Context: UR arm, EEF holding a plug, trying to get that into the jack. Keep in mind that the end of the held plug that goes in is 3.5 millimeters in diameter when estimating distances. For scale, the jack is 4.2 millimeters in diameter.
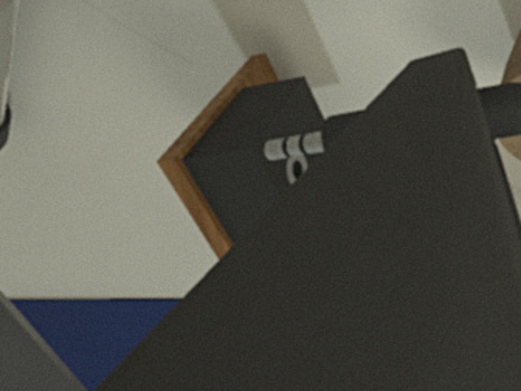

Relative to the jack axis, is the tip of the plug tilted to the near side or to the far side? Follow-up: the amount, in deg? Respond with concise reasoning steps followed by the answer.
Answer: If it were straight, the plug would be seen about 56° from end-on
It's seen about 53° from end-on
Its back end leans 56 - 53 = 3° to the near side, so its tip points to the far side
Answer: Far side, 3 degrees

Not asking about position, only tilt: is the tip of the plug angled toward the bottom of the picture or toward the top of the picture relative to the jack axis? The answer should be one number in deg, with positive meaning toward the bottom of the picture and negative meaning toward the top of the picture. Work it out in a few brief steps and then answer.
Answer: Tip at (268,150)
30 mm back along its center line: (417,125)
If it were straight, that would be at (421,127)
The difference has a component of 2.3 px toward the top of the picture
At about 6.04 px/mm, that's 2.3 / 6.04 = 0.4 mm
Its back end leans asin(0.4 / 30) = 1° that way, so its tip points toward the bottom of the picture
Answer: 1

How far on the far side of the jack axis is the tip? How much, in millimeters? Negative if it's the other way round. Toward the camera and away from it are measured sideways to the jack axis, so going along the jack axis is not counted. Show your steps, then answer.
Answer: Tip at (268,150), jack at (297,169)
Gap along the axis ≈ 7.5 mm
Pushed straight in, it lands at (233,156)
Its miss has a component of 61.8 px to the near side
Scale that way ≈ 2.98 px/mm
Offset = 61.8 / 2.98 = 20.7 mm
Answer: -20.7

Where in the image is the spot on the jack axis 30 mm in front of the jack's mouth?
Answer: (426,151)
